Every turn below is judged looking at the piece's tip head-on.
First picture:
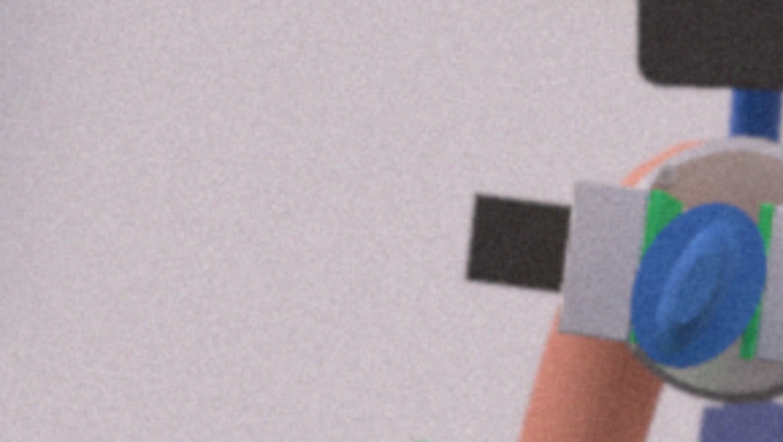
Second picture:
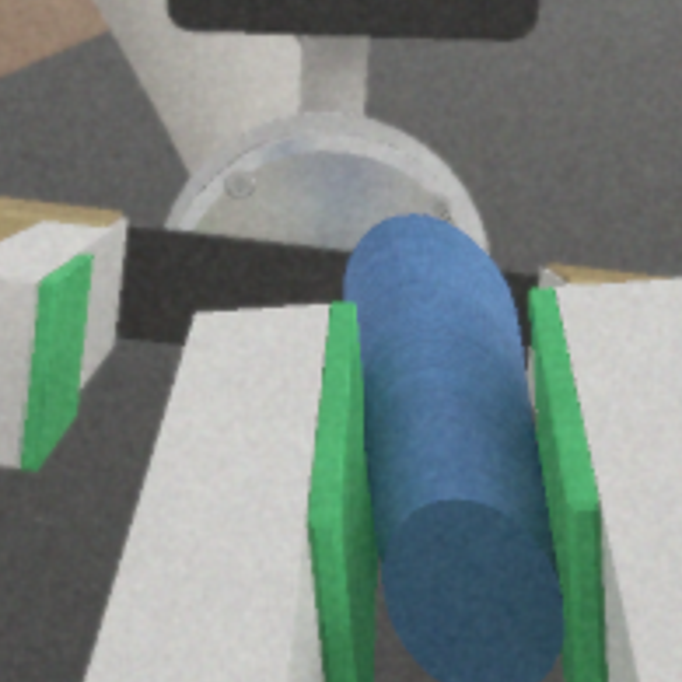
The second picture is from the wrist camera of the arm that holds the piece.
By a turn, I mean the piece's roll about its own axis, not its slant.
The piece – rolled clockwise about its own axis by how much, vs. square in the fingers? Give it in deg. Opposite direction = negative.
19
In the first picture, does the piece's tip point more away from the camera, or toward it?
Toward
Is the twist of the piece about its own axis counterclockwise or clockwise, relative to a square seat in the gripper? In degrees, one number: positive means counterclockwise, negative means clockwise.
-19
